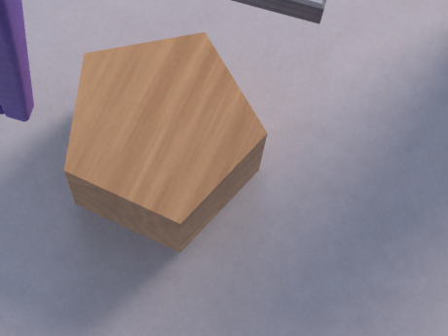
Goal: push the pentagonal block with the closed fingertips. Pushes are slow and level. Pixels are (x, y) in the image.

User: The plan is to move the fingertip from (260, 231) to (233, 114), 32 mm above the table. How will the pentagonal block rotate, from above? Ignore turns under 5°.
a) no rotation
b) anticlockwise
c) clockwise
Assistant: b
